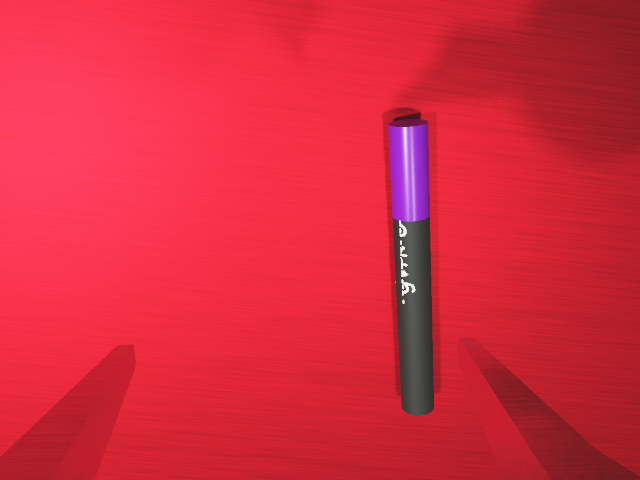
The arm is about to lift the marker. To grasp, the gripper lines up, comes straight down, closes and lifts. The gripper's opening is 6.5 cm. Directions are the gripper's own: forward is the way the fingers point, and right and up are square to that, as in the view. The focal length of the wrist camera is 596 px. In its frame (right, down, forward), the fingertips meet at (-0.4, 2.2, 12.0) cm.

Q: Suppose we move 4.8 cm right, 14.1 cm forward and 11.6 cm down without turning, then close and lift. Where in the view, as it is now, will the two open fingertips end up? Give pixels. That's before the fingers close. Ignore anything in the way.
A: (330, 399) and (461, 396)

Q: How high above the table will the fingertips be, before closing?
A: 0.6 cm

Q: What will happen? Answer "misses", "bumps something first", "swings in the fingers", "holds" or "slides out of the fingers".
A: holds

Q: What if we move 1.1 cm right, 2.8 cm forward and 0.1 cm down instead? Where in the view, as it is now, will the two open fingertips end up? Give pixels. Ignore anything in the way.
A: (211, 294) and (473, 290)
